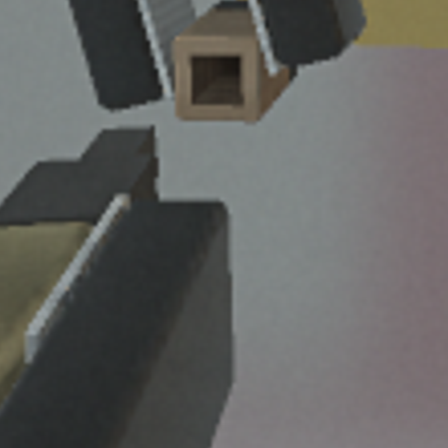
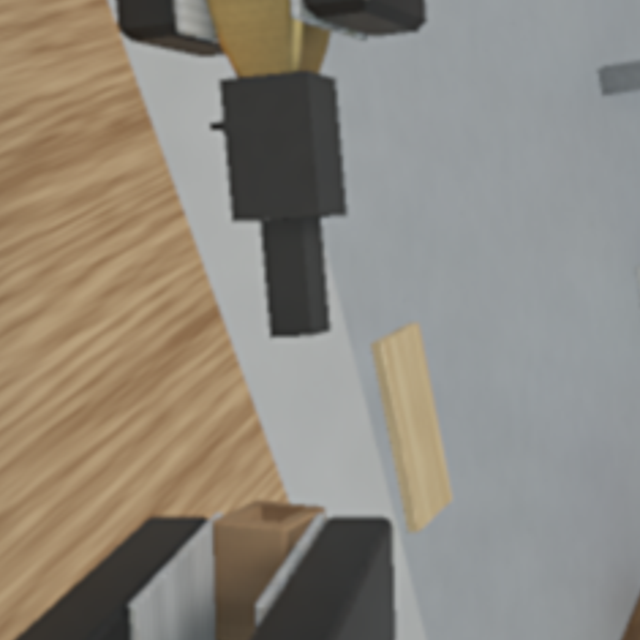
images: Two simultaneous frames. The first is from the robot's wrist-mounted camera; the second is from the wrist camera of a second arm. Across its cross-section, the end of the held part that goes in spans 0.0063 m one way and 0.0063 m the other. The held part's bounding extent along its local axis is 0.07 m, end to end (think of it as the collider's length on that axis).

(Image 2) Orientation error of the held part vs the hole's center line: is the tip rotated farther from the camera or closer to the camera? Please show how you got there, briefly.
If it were straight, the held part would be seen about 83° from end-on
It's seen about 86° from end-on
Its tail end leans 86 - 83 = 3° farther from the camera, so its tip points closer to the camera
So: Closer

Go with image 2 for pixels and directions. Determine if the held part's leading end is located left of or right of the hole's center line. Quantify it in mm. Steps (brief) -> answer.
Tip at (300, 335), hole at (270, 513)
Gap along the axis ≈ 25.3 mm
Pushed straight in, it lands at (303, 511)
Its miss has a component of 32.7 px right
Scale that way ≈ 7.29 px/mm
Offset = 32.7 / 7.29 = 4.5 mm
So: Right, 4.5 mm

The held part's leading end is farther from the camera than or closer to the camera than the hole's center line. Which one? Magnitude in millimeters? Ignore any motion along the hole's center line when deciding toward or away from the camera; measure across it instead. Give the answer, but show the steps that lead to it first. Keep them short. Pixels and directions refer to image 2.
Image 2: tip at (300, 335), hole at (270, 513)
Image 1: tip at (131, 151), hole at (216, 80)
Let g be the gap along the axis, d the offset away from image 2's camera, and s the offset to the right in image 2
s ≈ 4.5 mm
In image 2 it looks 24.3 mm out along the axis: 0.96 g + 0.27 d = 24.3
In image 1 it looks -1.2 mm across the axis (right is positive): 0.96 d - 0.27 s = -1.2
Solving: g = 25.3 mm, d = 0.0 mm
So: 0.0 mm
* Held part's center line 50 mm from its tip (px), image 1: (12, 321)
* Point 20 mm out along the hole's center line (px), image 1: (175, 121)
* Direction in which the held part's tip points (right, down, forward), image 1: [-0.02, -0.19, 0.98]
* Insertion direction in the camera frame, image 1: [0.07, -0.18, 0.98]
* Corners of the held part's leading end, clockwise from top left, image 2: (269, 338), (290, 333), (331, 331), (311, 336)
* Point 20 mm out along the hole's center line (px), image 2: (268, 373)
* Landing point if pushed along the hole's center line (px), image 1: (189, 95)

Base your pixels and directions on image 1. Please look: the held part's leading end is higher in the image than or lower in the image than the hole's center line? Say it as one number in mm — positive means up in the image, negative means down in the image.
-2.2

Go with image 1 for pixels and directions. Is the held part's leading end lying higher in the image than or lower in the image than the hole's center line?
Lower
